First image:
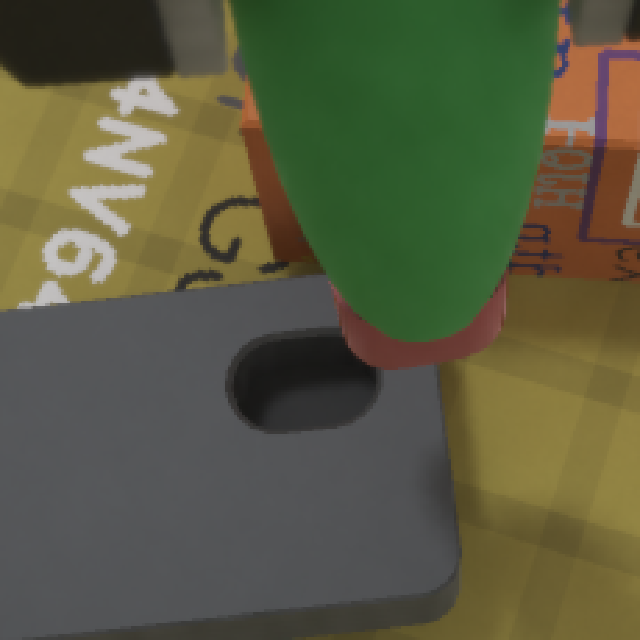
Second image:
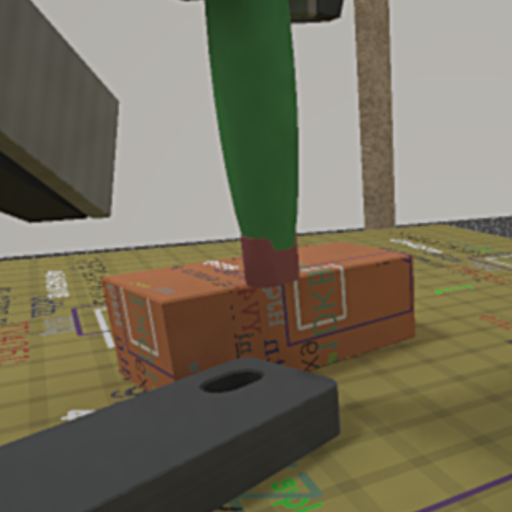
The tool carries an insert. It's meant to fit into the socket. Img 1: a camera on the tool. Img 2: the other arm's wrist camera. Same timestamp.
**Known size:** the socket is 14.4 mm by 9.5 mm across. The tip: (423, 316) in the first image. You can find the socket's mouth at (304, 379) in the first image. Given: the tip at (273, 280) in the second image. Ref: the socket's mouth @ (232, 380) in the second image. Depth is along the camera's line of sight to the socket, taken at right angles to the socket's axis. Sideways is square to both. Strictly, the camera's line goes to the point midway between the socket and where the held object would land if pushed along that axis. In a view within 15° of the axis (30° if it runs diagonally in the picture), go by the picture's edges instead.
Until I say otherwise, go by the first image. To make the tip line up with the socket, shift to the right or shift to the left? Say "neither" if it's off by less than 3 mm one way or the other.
Left
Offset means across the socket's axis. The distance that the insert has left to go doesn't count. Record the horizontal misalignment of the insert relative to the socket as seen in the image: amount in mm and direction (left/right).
11.6 mm right
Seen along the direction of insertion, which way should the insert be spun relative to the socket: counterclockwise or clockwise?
It should be spun clockwise.
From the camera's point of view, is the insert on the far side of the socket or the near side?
The near side
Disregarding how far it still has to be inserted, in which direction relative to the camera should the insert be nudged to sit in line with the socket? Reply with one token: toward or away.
away
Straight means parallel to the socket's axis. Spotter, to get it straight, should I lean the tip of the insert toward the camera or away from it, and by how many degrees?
Toward the camera, 2°
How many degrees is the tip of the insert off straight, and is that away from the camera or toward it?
2°, away from the camera
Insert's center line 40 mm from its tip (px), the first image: (403, 76)
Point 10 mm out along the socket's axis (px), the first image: (294, 342)
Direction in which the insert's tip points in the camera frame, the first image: [0.04, 0.25, 0.97]
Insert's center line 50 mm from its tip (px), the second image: (251, 44)
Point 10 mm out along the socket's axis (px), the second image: (227, 340)
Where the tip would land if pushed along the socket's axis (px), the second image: (282, 367)
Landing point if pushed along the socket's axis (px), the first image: (426, 404)
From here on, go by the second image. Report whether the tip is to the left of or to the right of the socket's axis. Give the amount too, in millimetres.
Right, 11.6 mm
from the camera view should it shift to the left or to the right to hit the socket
to the left
